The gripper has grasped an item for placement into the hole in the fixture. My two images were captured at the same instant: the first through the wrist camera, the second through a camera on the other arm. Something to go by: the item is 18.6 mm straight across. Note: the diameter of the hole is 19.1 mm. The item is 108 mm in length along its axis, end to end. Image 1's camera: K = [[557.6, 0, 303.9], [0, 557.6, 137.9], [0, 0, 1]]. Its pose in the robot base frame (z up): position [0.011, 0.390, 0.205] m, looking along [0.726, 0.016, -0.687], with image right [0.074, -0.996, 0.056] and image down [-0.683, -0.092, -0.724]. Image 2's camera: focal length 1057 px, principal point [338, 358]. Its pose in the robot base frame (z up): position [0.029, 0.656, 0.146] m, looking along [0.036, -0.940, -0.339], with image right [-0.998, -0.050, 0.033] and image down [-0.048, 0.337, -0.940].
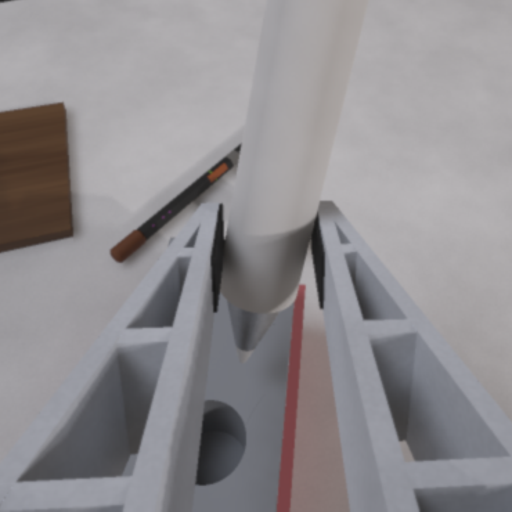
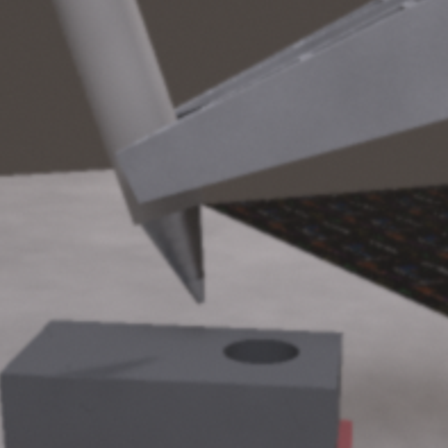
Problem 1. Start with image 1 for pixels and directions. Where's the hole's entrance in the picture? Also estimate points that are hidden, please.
[207, 440]
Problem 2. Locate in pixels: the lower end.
[242, 360]
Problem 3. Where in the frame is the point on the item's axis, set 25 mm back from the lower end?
[259, 280]
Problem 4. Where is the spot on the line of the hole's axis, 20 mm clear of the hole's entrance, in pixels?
[201, 408]
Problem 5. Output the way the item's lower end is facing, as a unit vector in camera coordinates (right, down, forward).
[-0.20, 0.90, 0.39]
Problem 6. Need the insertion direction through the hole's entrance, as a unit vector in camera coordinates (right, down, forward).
[-0.06, 0.72, 0.69]
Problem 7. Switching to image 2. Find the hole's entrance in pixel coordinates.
[261, 351]
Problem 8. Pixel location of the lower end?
[201, 302]
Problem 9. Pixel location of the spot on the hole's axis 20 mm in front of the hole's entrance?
[262, 273]
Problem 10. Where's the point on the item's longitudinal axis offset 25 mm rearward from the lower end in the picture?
[167, 208]
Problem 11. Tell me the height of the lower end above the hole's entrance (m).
0.010 m
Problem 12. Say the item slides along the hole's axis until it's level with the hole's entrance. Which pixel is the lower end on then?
[202, 340]
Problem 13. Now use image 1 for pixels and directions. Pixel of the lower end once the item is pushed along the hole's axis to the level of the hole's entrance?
[243, 377]
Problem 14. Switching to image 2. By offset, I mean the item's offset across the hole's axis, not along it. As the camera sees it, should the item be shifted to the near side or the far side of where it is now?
the near side
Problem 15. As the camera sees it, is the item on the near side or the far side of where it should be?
the far side
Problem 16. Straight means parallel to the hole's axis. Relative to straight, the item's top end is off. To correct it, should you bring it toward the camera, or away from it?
toward
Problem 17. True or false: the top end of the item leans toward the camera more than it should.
False
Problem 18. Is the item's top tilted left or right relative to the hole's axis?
left
